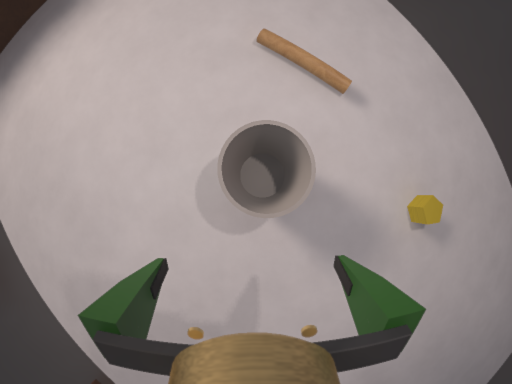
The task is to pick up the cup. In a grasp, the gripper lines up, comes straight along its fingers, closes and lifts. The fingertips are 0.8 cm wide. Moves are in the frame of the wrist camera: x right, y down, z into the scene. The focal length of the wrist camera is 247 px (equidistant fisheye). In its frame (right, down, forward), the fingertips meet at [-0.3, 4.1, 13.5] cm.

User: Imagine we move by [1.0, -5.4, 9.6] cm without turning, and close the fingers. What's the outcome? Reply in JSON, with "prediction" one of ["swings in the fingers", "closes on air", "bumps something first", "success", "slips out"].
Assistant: {"prediction": "success"}
